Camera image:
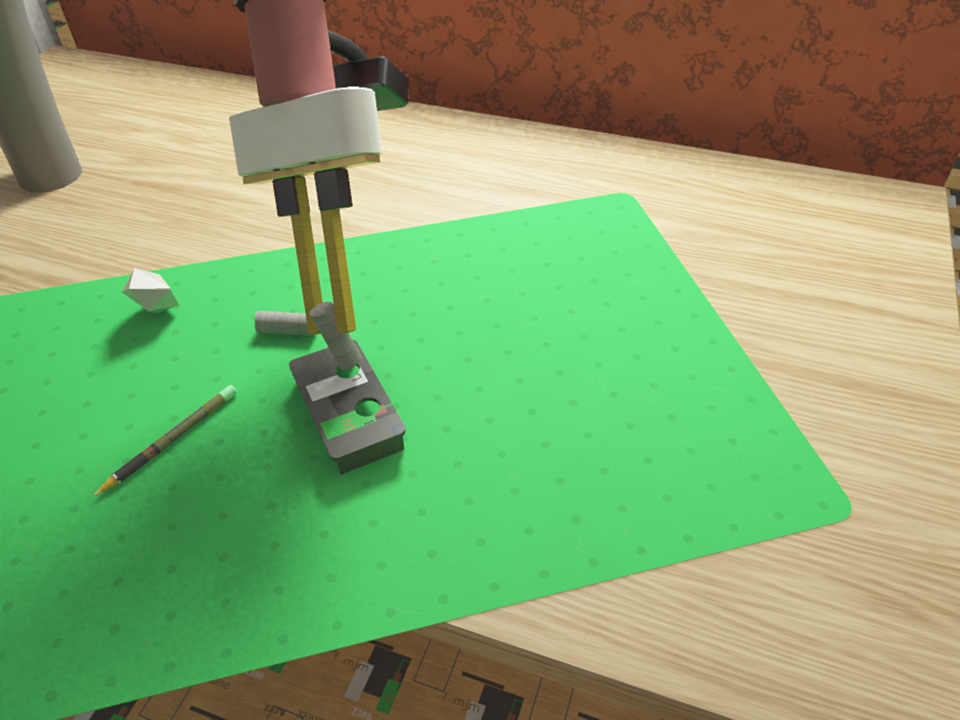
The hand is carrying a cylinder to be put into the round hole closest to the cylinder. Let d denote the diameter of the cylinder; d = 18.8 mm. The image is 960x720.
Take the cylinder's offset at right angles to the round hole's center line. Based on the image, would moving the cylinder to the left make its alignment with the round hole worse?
No
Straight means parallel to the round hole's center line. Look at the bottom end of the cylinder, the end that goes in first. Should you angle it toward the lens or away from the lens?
away
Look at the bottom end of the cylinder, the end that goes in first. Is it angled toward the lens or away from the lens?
toward
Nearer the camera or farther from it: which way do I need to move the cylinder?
Farther from it.
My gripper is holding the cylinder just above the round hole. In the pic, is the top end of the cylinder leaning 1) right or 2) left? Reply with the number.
2
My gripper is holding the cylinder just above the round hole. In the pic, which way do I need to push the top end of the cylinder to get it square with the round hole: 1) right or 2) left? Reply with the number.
1
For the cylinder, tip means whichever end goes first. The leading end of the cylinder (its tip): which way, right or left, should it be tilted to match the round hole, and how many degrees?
Left, 16°
